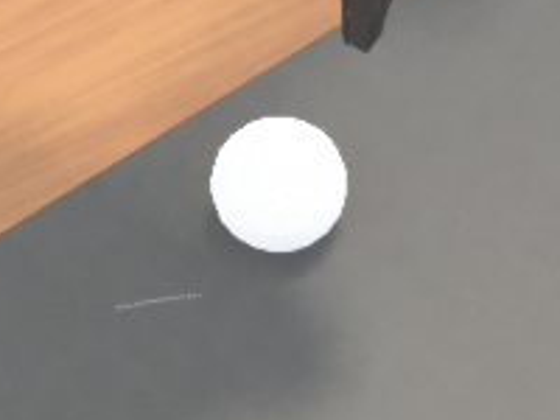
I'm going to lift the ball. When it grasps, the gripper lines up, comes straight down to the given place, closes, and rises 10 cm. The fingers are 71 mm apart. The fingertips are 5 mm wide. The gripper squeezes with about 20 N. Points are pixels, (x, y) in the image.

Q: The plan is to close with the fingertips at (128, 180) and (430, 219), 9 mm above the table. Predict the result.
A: It's held firmly, and lifts cleanly.
